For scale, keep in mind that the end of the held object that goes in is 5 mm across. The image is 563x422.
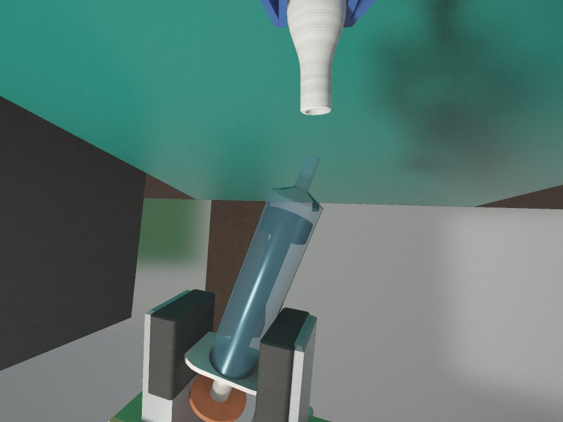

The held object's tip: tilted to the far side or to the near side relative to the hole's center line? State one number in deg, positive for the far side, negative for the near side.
-2
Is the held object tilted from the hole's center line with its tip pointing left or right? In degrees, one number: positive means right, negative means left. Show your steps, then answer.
Tip at (314, 156)
50 mm back along its center line: (256, 299)
If it were straight, that would be at (313, 315)
The difference has a component of 57.5 px left
At about 3.06 px/mm, that's 57.5 / 3.06 = 18.8 mm
Its tail end leans asin(18.8 / 50) = 22° that way, so its tip points right
So: 22
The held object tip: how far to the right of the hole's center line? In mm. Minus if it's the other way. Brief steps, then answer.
Tip at (314, 156), hole at (315, 111)
Gap along the axis ≈ 13.3 mm
Pushed straight in, it lands at (314, 110)
Its miss has a component of 1.5 px left
Scale that way ≈ 3.4 px/mm
Offset = 1.5 / 3.4 = 0.4 mm
So: -0.4
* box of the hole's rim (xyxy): [305, 109, 326, 114]
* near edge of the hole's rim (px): (315, 109)
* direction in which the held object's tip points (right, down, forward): [0.36, -0.91, -0.19]
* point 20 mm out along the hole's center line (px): (315, 178)
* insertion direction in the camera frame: [-0.01, -0.99, -0.11]
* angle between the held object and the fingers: 18°
